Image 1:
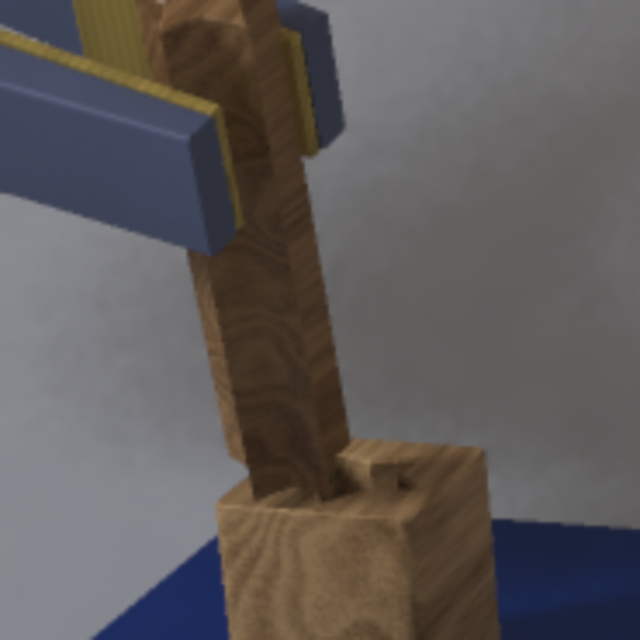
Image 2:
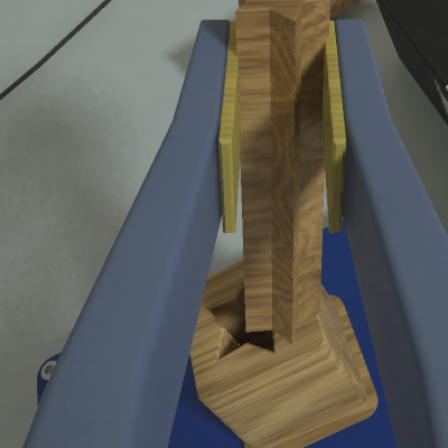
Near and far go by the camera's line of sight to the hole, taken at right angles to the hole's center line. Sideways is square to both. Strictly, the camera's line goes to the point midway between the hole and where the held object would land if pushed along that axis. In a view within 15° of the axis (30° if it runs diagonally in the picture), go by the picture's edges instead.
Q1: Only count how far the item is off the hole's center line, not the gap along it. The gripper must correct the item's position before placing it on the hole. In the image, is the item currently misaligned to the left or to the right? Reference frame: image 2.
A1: To the right

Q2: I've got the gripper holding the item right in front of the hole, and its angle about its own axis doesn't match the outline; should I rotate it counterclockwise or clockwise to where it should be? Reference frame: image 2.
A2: Rotate it 14° counterclockwise.

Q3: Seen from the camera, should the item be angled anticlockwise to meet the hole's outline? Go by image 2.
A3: Yes

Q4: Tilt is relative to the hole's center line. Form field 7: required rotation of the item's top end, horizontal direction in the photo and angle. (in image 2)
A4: Left, 24°

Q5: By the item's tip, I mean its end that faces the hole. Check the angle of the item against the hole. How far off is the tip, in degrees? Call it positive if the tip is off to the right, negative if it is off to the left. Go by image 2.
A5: -24°

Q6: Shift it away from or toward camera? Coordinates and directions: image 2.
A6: Away

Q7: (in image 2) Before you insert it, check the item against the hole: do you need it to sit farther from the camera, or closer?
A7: Farther
